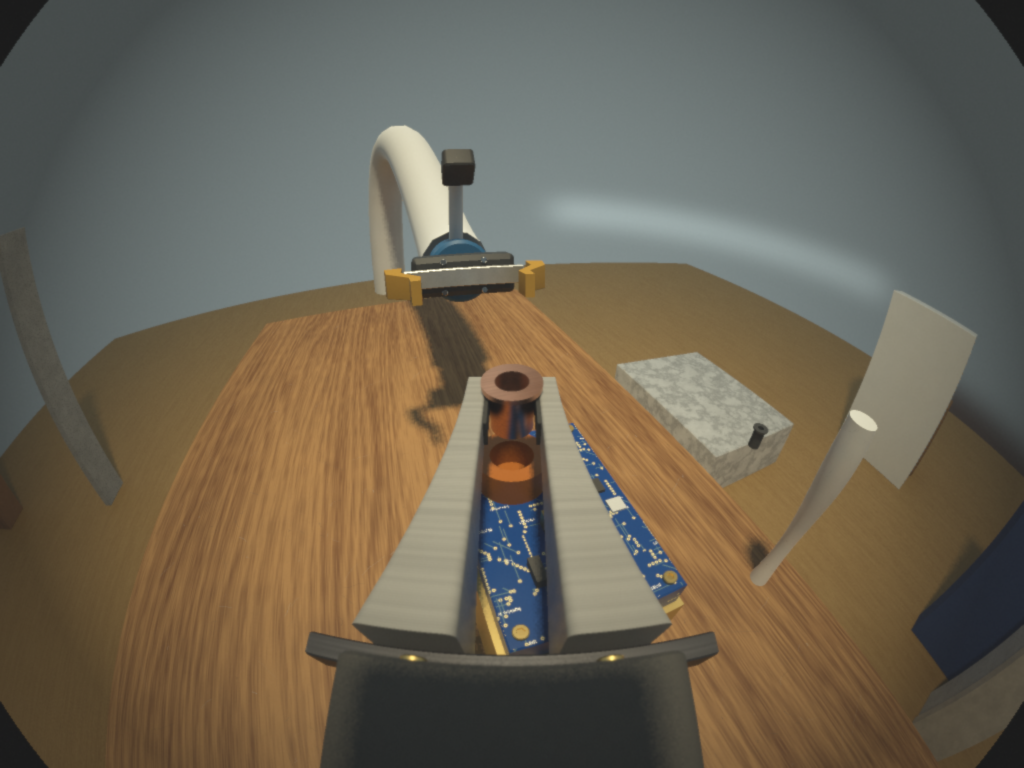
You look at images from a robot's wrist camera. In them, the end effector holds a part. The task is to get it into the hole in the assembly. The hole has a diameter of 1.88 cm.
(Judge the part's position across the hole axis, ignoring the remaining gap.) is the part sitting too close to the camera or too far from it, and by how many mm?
too close to the camera, 1.1 mm
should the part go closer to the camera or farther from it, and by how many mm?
farther from the camera, 1.1 mm
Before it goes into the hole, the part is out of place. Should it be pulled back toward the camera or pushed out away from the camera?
Pushed out
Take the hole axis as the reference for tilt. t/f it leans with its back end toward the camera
true
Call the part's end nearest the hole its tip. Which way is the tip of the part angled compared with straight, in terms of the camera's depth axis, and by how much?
Away from the camera, 5°
